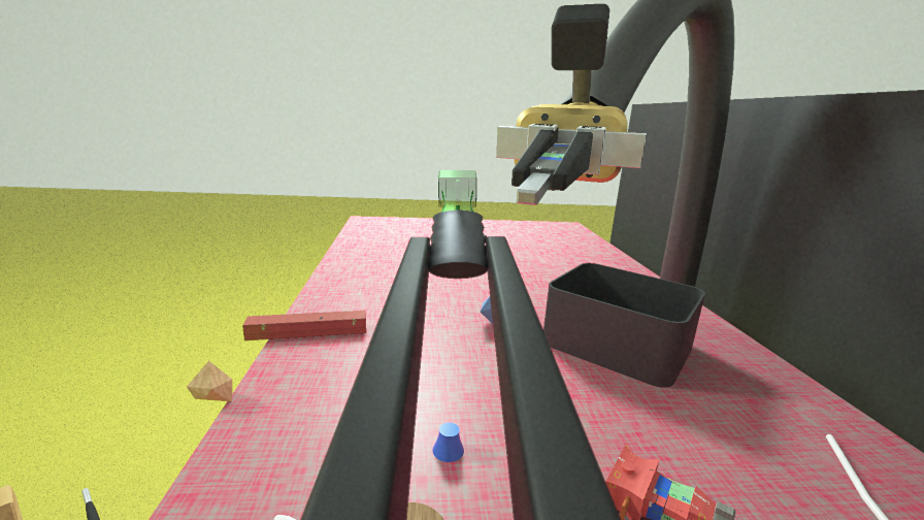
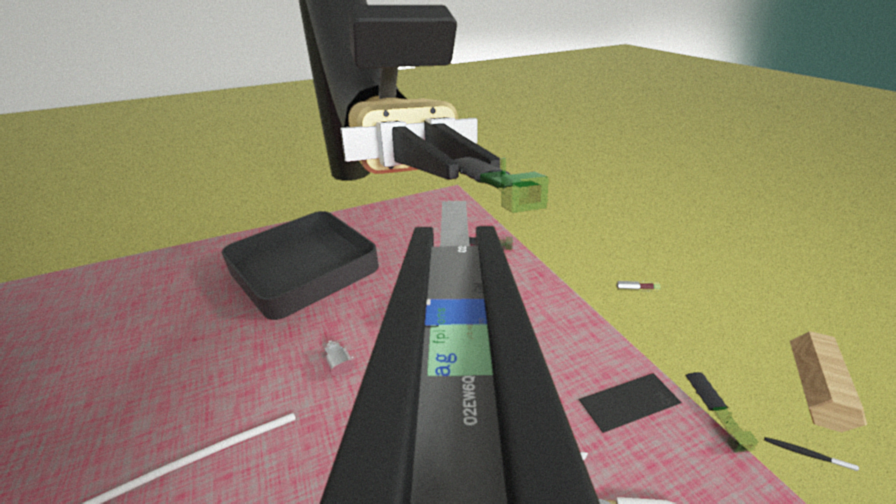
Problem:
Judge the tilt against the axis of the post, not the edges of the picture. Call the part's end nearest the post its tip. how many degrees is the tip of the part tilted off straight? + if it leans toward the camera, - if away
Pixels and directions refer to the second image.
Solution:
+2°
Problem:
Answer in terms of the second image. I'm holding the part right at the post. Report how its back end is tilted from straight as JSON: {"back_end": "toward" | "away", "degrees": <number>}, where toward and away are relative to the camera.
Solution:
{"back_end": "away", "degrees": 2}
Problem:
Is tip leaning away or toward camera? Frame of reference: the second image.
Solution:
toward
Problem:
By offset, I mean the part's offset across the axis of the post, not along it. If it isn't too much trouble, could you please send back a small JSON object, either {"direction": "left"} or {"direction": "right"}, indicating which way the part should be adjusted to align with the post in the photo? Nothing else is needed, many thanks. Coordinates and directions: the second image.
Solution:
{"direction": "left"}
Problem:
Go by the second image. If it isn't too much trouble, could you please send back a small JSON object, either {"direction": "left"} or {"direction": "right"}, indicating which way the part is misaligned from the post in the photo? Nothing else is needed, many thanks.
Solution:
{"direction": "right"}
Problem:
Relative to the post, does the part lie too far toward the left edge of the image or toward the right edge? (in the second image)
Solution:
It lies too far toward the right edge.
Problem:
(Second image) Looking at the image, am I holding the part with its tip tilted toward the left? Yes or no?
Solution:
No
